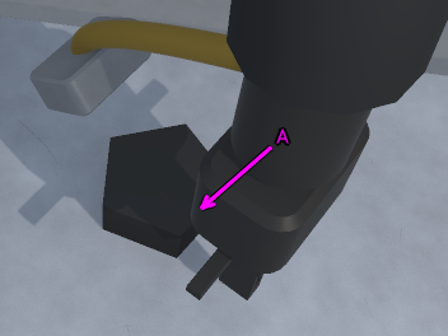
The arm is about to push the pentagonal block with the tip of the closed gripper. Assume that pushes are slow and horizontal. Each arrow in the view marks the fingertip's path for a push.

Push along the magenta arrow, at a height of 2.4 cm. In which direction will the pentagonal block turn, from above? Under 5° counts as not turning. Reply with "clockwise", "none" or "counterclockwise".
clockwise
